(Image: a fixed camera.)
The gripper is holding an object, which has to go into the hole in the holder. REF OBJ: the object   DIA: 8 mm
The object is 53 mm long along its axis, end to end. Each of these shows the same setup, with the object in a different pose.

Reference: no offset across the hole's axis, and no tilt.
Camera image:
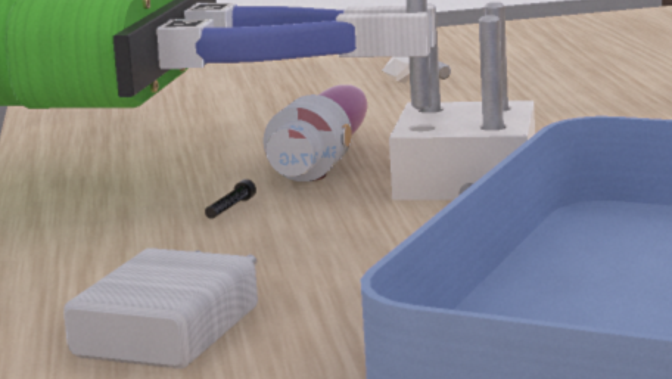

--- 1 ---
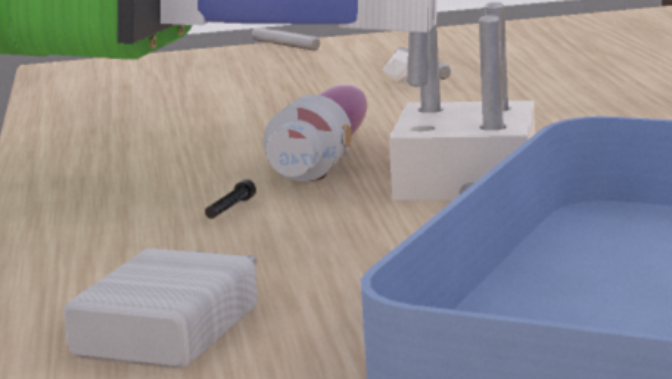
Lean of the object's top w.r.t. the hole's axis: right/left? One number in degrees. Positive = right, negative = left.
5

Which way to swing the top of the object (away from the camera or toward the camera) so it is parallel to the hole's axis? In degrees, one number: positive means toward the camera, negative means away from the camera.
3
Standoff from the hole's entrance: 1.61 cm

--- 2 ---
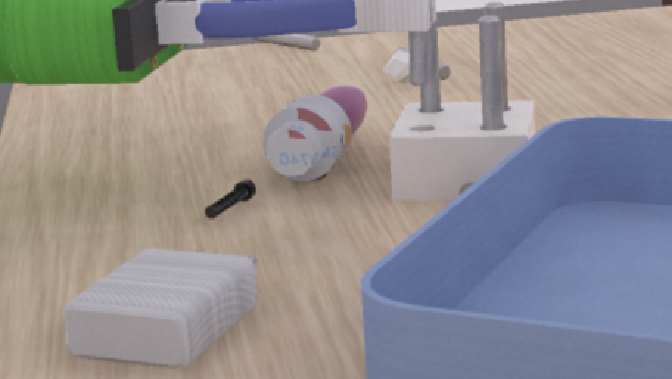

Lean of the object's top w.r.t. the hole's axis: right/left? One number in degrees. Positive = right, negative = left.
2

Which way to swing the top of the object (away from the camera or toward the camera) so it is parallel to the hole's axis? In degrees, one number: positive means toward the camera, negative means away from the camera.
8
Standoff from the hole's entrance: 1.79 cm

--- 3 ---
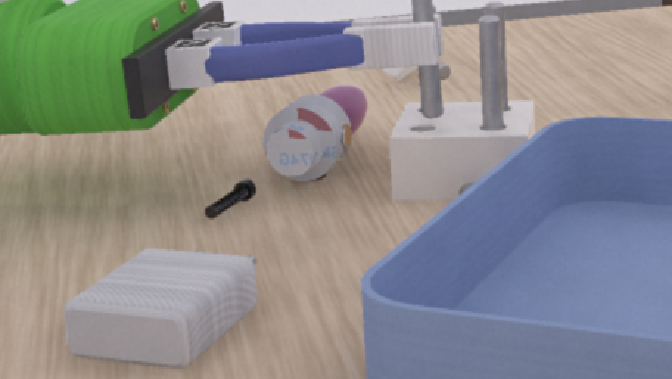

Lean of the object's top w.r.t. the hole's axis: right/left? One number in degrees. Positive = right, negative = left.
-3

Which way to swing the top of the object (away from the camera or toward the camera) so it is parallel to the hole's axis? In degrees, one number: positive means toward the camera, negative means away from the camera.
1
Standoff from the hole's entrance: 0.43 cm

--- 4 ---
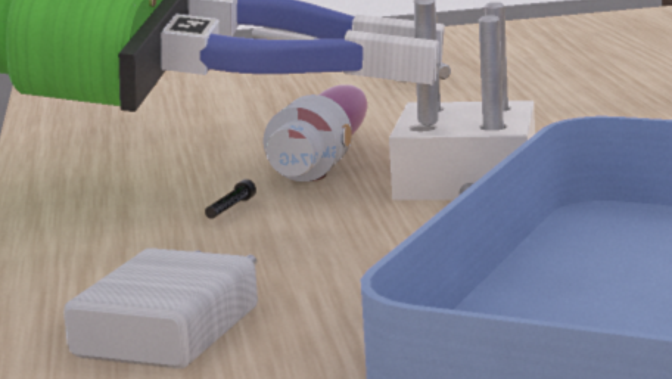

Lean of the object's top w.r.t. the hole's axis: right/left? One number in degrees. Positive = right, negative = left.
1

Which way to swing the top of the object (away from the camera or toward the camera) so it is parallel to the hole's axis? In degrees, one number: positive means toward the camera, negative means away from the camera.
-17
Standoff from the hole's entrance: 0.23 cm

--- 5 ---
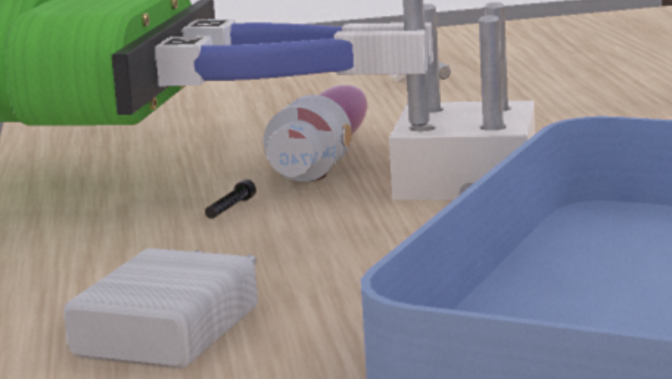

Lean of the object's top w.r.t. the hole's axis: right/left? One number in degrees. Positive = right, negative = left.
0

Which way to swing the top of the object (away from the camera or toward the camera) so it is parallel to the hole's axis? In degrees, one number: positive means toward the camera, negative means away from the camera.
0
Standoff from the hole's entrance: 0.12 cm

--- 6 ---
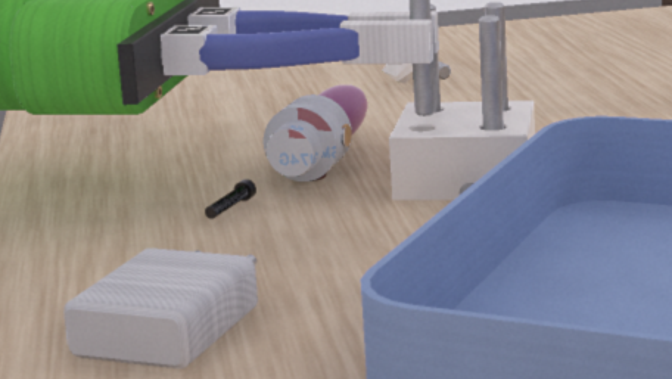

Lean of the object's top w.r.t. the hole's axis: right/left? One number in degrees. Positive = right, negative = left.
0

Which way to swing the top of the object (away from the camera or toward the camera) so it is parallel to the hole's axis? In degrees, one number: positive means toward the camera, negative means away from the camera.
2
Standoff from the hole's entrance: 0.54 cm

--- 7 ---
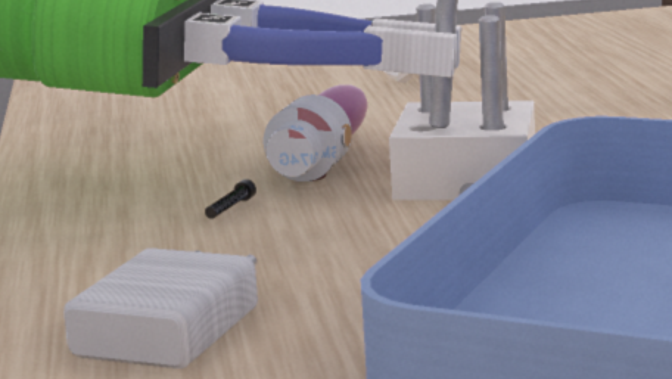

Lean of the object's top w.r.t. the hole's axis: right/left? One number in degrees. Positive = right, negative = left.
6

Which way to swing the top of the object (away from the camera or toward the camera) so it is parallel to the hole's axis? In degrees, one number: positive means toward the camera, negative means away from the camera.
-1
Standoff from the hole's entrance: 0.05 cm
